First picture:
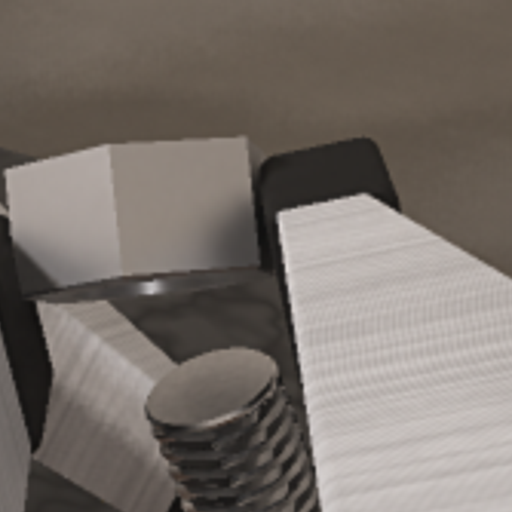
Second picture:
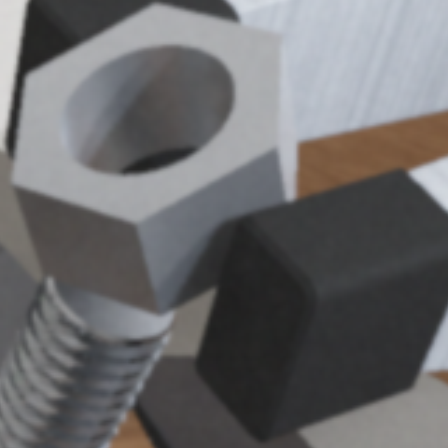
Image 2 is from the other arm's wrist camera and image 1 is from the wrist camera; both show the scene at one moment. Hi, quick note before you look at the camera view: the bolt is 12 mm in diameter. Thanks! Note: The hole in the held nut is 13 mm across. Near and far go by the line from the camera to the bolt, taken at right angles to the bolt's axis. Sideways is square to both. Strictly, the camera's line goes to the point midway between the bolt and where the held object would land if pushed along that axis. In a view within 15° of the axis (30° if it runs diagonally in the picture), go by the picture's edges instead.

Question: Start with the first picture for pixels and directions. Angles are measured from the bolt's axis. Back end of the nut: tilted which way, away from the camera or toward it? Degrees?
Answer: Away from the camera, 30°
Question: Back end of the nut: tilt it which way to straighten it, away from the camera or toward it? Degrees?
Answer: Toward the camera, 30°
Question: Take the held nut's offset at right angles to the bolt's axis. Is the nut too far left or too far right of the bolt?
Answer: left
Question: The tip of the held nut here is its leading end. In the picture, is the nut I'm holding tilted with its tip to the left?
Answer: Yes
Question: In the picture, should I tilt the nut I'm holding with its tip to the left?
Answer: No
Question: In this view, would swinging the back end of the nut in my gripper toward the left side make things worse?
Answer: No
